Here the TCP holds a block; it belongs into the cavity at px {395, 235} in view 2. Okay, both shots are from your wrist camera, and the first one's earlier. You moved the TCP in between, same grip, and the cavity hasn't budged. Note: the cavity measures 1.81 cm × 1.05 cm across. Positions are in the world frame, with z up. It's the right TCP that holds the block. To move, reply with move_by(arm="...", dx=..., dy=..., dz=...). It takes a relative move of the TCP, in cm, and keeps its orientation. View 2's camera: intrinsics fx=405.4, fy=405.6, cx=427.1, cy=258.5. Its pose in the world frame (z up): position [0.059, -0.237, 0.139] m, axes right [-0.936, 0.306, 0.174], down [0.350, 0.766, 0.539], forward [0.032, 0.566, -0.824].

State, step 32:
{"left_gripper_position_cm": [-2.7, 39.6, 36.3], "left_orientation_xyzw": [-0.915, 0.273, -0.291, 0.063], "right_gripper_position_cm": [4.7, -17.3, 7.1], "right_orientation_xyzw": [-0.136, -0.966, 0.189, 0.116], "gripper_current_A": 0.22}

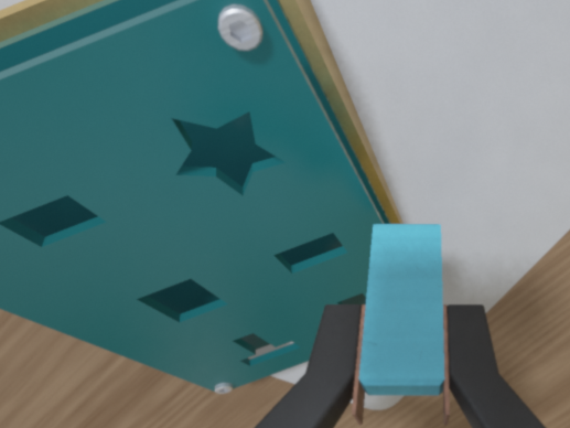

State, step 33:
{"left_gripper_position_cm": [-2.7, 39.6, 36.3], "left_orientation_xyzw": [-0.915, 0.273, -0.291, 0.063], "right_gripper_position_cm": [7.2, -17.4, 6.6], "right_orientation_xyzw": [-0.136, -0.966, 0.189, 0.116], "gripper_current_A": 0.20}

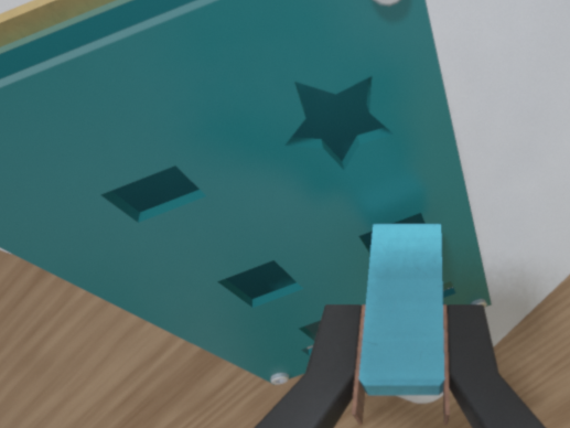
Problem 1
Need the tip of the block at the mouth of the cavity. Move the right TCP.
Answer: move_by(arm="right", dx=0.4, dy=0.2, dz=-0.5)
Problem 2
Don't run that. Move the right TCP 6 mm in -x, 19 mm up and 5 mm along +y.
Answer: move_by(arm="right", dx=-0.6, dy=0.5, dz=1.9)
